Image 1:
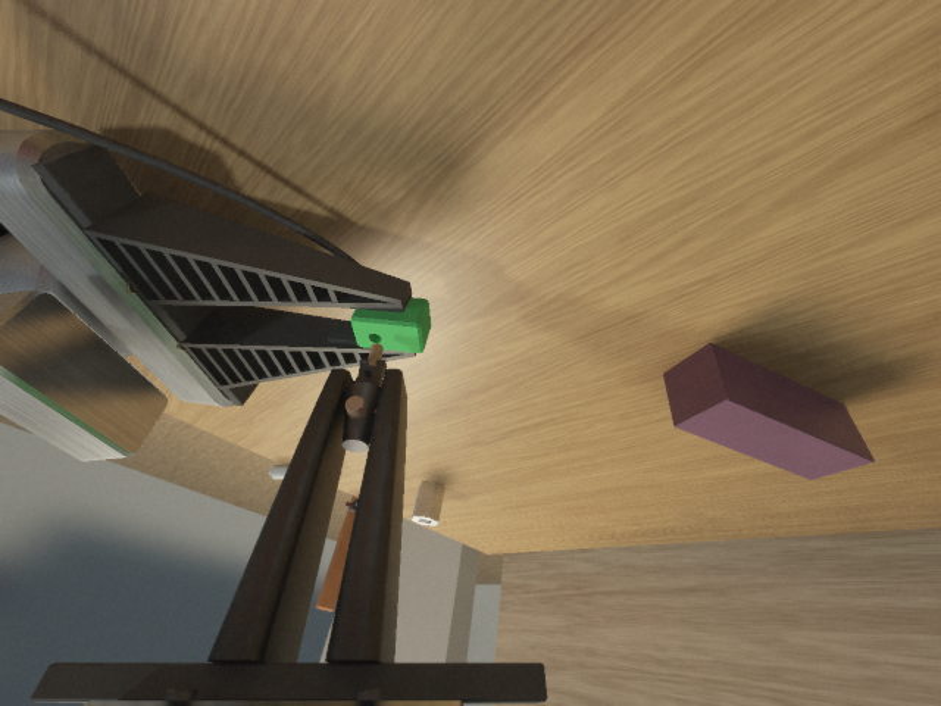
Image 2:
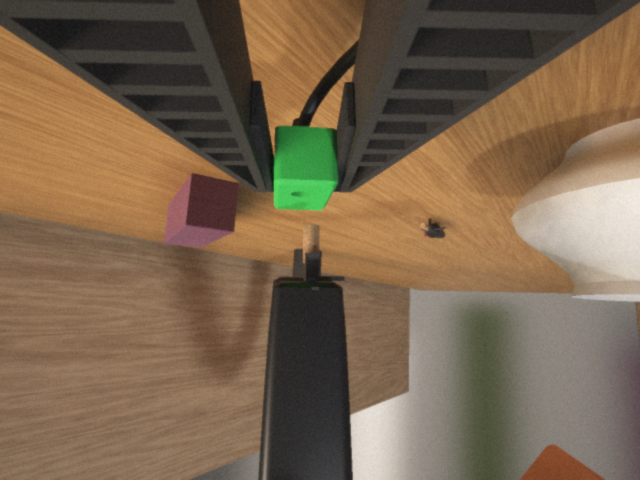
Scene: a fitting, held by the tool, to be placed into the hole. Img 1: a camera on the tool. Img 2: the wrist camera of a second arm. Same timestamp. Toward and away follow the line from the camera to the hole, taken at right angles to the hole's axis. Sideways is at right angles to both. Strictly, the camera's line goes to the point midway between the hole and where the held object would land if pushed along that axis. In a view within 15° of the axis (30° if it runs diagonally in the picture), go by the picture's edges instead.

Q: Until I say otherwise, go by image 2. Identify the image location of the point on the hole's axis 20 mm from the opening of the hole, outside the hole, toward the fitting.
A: (300, 264)

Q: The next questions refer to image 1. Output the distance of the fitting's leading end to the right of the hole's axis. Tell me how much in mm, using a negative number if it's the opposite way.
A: 2.1

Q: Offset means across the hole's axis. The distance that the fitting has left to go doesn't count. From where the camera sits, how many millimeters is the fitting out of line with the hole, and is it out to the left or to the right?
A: 2.1 mm, to the right

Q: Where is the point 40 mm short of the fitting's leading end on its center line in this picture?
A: (356, 440)

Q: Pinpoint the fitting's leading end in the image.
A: (377, 347)

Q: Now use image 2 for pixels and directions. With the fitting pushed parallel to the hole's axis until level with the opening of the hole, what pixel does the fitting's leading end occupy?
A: (311, 198)

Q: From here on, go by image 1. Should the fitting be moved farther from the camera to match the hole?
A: Yes

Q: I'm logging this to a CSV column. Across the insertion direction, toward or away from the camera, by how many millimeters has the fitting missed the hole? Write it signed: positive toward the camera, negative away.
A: 5.0

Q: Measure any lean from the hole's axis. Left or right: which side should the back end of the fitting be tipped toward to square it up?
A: Left

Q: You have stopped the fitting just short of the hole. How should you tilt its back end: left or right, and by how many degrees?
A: Left, 7°

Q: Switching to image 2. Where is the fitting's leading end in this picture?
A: (311, 225)

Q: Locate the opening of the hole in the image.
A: (300, 194)

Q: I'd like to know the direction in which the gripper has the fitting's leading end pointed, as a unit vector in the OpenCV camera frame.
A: [0.01, -1.00, 0.03]

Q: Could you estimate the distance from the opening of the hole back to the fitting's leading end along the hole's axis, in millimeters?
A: 8.0 mm

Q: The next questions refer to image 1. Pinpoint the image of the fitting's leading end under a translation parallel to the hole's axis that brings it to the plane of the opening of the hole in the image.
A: (383, 332)

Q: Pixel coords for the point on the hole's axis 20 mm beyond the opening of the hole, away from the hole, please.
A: (358, 376)

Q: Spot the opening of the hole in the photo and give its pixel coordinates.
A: (375, 338)

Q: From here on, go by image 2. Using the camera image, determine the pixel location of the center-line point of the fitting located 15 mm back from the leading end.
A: (310, 276)
